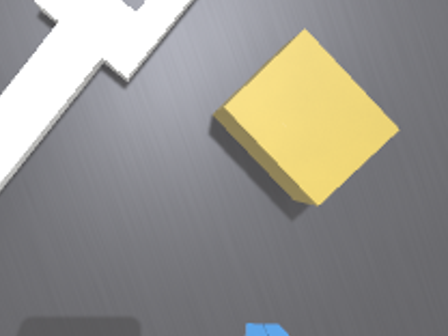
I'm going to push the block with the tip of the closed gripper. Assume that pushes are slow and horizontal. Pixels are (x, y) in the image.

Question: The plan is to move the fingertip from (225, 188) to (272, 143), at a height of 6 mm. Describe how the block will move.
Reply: It slides along with almost no turn.
